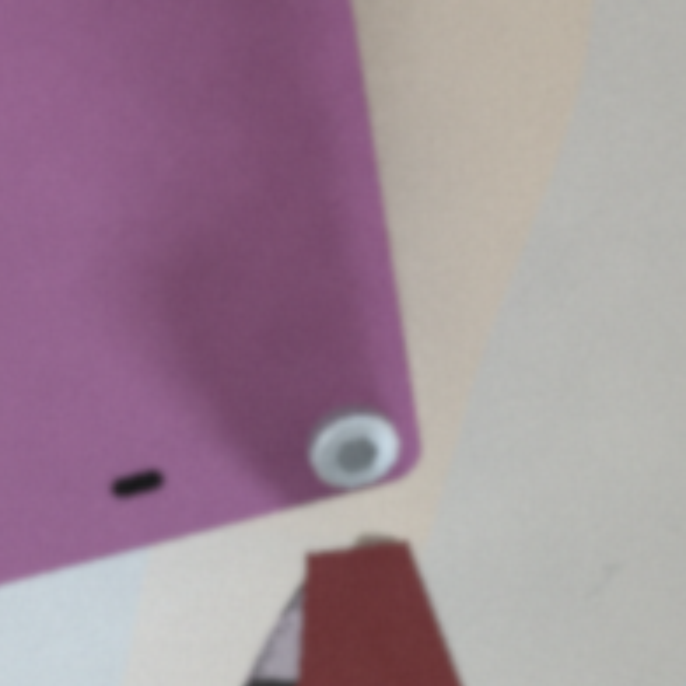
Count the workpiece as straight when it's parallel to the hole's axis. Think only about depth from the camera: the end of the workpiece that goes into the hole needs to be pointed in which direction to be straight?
Toward the camera
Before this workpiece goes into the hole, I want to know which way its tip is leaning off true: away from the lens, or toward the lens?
Away from the lens
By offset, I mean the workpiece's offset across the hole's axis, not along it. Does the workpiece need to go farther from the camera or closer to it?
Closer to the camera, by 12.2 mm.
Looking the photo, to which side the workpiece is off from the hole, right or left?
Right
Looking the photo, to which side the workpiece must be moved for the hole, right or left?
Left
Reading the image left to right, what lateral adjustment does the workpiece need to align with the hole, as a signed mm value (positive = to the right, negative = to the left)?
-16.6 mm
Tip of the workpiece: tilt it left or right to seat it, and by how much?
Left by 25°
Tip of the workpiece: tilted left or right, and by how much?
Right by 25°
